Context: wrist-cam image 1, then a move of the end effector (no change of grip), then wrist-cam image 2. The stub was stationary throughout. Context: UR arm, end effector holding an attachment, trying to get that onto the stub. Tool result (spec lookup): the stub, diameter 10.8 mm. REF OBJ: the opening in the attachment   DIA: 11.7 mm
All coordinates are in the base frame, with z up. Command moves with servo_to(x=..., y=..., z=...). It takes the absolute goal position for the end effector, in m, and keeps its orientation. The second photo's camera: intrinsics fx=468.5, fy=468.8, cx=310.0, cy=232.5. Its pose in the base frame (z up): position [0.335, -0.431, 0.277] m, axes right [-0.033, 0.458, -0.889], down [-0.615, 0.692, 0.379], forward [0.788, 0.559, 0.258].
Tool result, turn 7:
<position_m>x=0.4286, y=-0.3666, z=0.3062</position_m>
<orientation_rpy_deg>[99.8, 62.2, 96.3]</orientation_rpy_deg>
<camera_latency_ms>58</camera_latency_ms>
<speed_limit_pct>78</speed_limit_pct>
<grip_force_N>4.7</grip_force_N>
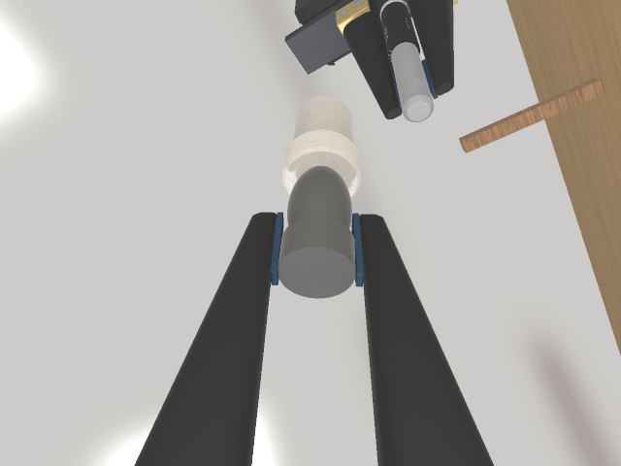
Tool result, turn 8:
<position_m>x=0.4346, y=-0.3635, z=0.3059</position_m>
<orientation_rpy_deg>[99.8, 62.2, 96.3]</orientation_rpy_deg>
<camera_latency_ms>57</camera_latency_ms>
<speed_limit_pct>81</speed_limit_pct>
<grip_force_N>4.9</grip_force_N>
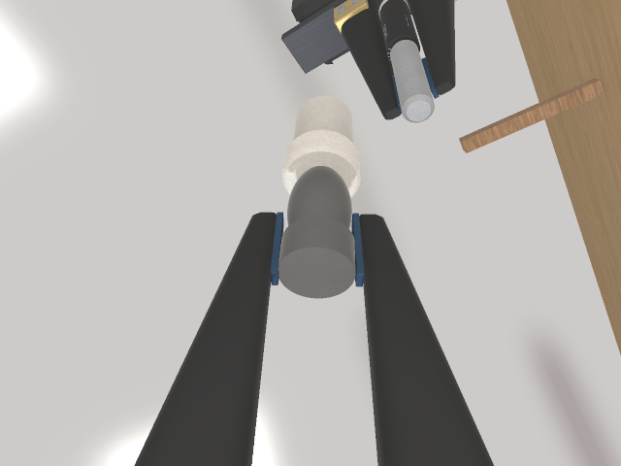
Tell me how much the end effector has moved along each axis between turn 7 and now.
x=0.0060, y=0.0031, z=-0.0003
